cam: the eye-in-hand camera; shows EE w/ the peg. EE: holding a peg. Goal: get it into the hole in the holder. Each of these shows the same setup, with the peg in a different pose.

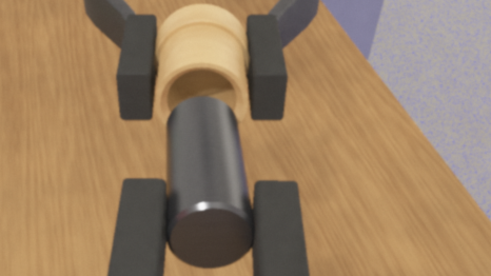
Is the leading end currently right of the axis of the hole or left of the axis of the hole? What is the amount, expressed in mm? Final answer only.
0.0 mm

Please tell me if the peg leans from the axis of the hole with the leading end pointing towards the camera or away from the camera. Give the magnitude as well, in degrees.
3° away

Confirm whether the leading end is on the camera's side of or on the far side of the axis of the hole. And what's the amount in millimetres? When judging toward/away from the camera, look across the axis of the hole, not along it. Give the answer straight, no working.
0.1 mm to the far side

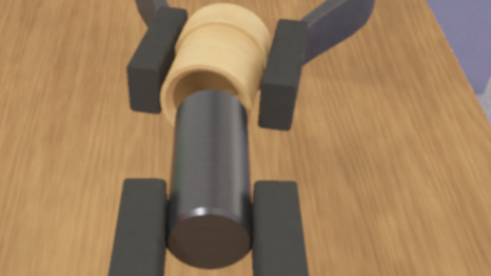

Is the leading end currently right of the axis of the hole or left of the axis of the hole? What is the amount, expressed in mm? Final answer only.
2.5 mm right

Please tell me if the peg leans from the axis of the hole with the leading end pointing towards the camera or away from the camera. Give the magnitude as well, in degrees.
3° away

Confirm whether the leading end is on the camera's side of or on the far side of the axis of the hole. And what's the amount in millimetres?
3.0 mm to the camera's side
